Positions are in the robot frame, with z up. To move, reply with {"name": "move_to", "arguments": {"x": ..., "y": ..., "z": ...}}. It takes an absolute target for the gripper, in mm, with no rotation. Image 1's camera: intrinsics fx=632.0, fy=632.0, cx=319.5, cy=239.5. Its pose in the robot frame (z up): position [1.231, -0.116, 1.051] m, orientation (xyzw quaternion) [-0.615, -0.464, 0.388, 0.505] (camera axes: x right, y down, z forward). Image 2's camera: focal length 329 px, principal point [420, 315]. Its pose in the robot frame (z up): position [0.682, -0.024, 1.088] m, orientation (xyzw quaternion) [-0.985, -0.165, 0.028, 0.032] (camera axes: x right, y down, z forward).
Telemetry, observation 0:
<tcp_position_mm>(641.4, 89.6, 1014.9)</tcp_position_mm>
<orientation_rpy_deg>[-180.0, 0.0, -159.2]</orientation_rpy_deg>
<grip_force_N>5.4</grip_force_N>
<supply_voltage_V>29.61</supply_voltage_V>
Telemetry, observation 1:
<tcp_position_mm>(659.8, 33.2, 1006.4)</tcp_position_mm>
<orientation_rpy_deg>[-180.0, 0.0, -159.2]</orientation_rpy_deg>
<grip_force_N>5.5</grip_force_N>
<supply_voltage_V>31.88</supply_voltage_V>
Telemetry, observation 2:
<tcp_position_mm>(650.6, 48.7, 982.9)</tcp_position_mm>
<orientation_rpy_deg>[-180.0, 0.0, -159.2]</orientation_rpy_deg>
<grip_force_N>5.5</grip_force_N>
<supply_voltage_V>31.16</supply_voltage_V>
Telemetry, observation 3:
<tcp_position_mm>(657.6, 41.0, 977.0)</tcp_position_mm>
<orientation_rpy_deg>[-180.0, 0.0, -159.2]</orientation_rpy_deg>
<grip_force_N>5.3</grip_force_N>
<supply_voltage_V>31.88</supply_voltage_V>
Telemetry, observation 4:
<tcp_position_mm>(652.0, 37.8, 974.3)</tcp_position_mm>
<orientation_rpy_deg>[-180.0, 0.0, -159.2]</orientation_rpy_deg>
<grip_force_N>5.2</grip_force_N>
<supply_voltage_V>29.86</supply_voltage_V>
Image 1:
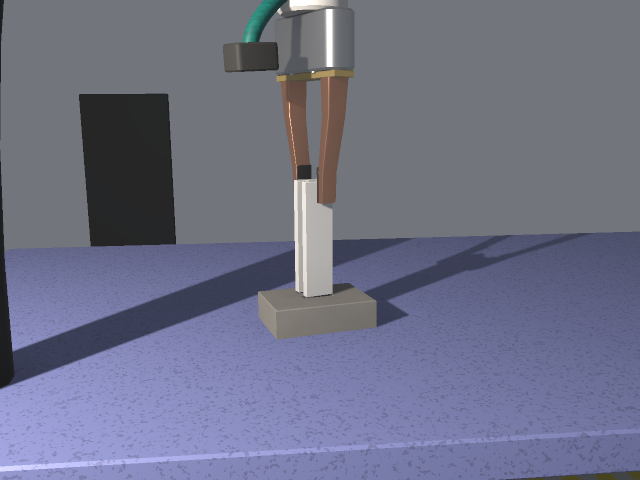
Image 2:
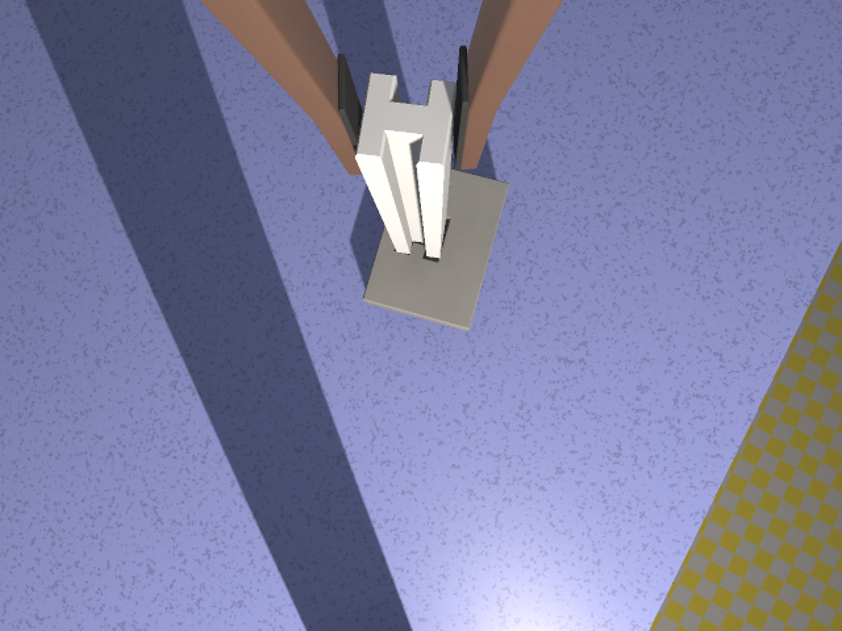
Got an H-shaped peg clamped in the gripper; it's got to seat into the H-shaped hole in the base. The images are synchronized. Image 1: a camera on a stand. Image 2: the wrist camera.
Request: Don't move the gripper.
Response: {"name": "move_to", "arguments": {"x": 652.0, "y": 37.8, "z": 974.3}}
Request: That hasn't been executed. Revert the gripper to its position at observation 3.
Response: {"name": "move_to", "arguments": {"x": 657.6, "y": 41.0, "z": 977.0}}
